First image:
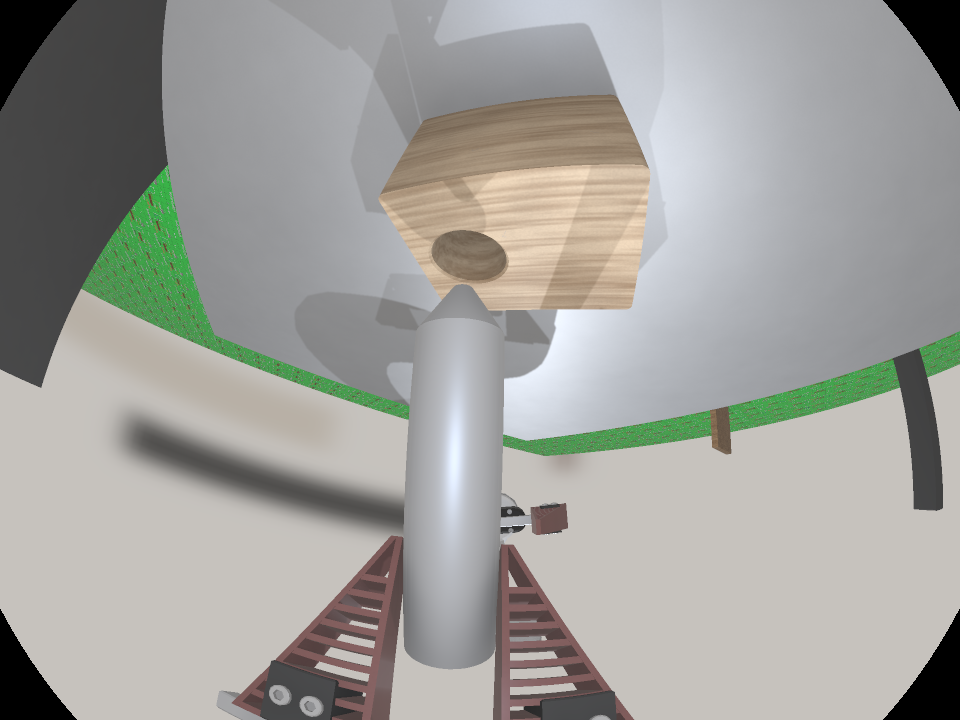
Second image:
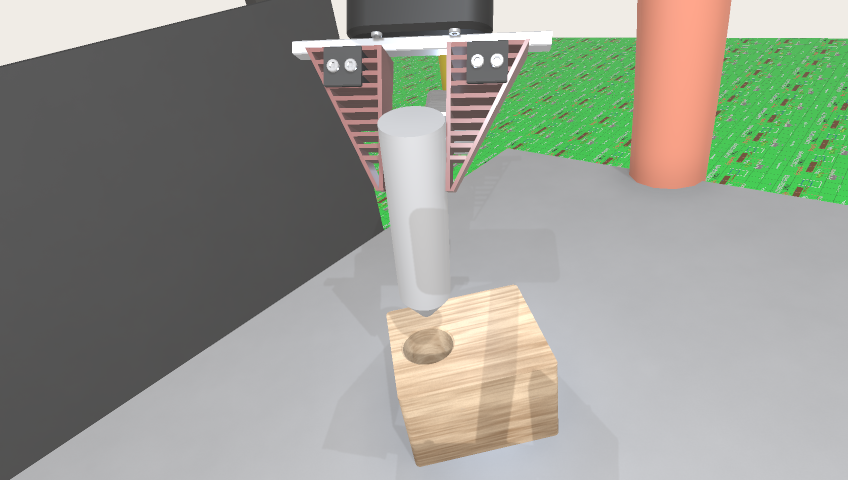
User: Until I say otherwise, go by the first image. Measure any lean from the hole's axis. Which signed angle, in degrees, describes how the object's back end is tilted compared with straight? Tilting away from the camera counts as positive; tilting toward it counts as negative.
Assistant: +6°
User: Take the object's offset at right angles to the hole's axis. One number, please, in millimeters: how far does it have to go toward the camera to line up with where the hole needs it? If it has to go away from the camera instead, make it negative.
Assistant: -6.4 mm
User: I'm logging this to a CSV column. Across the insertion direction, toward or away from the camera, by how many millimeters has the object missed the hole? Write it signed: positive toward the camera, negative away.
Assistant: 6.4
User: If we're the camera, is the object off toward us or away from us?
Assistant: toward us
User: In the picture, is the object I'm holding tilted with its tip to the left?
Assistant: Yes
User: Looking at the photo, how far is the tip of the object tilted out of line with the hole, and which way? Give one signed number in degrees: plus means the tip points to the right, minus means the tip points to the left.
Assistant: -7°
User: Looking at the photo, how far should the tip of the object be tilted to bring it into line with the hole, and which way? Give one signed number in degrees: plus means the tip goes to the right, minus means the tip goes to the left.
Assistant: 7°
